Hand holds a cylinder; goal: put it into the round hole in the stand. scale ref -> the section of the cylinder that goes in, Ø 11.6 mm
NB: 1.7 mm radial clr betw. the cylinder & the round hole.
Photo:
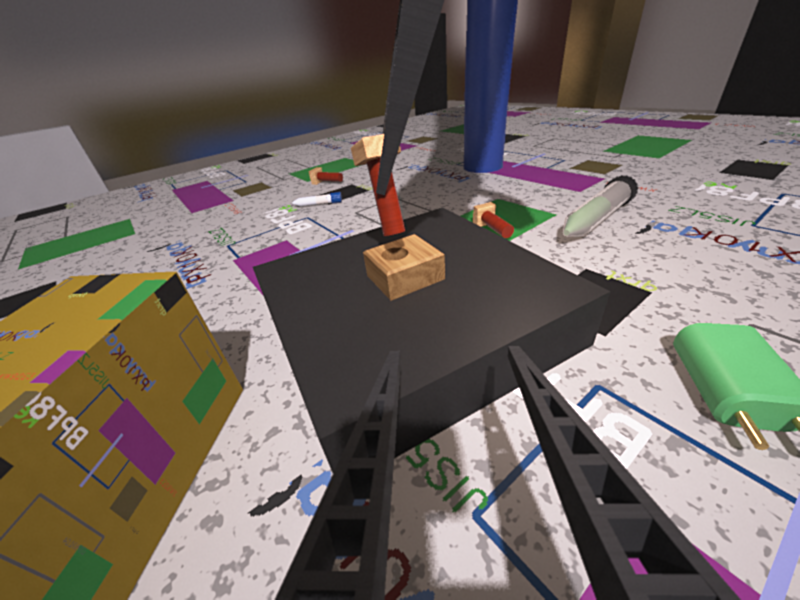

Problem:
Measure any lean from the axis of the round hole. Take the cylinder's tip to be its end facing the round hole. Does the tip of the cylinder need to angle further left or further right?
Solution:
Further left
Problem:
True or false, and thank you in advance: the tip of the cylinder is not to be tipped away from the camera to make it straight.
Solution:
False
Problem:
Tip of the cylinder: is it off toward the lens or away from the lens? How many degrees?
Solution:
Toward the lens, 21°
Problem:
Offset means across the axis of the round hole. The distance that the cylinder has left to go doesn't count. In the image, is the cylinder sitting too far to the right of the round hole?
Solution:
Yes
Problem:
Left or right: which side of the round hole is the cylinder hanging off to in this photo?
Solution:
right
